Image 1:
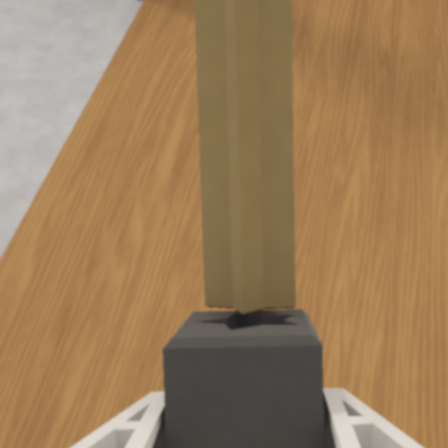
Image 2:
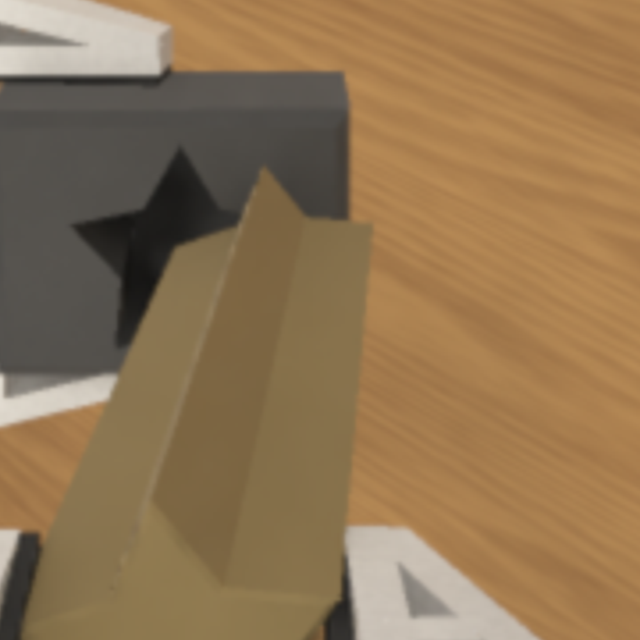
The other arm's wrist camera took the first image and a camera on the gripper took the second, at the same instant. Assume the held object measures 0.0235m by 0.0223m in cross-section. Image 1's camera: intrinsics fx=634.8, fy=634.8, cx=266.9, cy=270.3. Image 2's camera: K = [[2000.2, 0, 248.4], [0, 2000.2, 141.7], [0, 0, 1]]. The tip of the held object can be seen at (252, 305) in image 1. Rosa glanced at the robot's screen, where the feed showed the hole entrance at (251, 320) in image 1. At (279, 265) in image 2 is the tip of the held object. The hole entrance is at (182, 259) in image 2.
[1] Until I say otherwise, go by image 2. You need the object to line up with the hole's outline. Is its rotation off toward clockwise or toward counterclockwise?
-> It's off toward counterclockwise.
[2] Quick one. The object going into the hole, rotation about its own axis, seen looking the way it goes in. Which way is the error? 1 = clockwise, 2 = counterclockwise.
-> 2
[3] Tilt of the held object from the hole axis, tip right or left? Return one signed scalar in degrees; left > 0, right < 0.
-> -4
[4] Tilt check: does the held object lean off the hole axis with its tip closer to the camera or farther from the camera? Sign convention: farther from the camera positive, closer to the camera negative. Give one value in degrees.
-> 0
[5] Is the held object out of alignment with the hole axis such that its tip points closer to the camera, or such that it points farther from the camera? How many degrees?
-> 0°
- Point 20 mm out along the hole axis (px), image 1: (249, 237)
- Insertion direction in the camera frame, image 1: [0.02, 1.00, 0.08]
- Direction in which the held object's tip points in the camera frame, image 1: [0.02, 0.99, 0.15]
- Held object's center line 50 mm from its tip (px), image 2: (242, 411)
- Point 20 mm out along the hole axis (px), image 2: (174, 309)
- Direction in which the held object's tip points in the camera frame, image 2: [0.08, -0.21, 0.97]
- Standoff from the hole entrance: 2 mm
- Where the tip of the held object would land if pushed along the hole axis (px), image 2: (279, 260)
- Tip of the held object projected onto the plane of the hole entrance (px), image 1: (252, 313)
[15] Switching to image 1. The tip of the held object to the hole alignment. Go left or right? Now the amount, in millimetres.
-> 0 mm
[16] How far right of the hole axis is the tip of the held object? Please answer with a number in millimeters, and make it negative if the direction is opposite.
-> 0
